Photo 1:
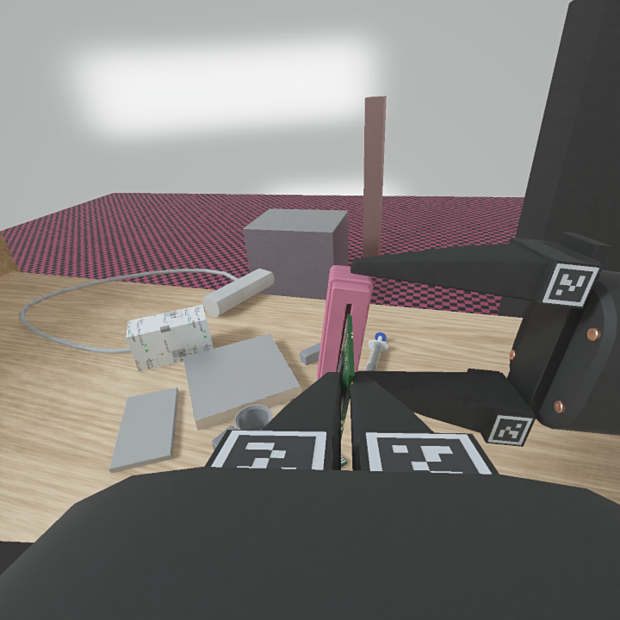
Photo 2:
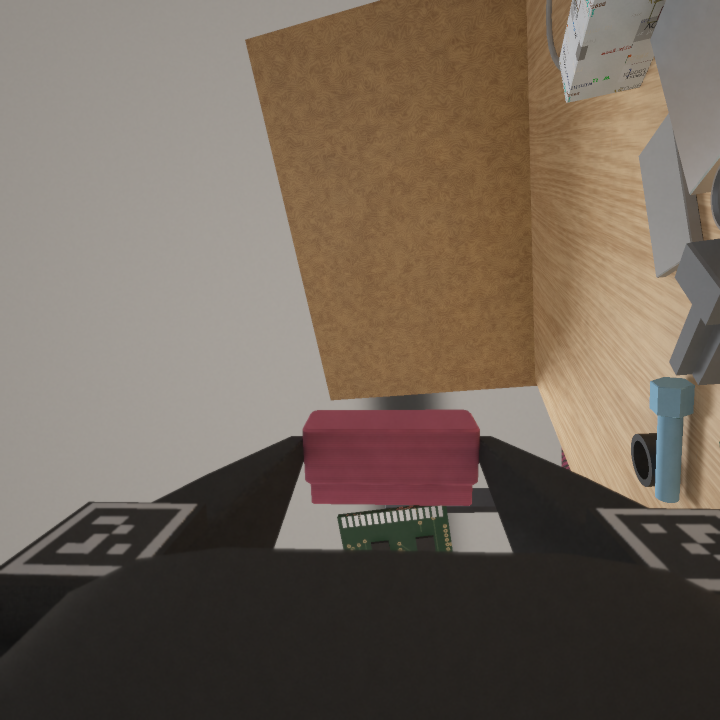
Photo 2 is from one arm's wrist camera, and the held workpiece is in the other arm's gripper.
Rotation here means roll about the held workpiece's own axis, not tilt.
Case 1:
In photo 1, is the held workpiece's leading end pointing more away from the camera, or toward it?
away
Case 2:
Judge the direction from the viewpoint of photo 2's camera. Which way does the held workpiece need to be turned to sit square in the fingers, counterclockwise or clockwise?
clockwise
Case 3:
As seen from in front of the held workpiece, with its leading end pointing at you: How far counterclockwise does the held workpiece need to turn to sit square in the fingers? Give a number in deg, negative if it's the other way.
-8.6
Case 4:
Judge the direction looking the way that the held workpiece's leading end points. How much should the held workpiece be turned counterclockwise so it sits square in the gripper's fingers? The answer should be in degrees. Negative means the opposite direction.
8.6
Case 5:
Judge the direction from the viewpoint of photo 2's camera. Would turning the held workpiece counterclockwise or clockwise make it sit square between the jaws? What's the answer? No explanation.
clockwise
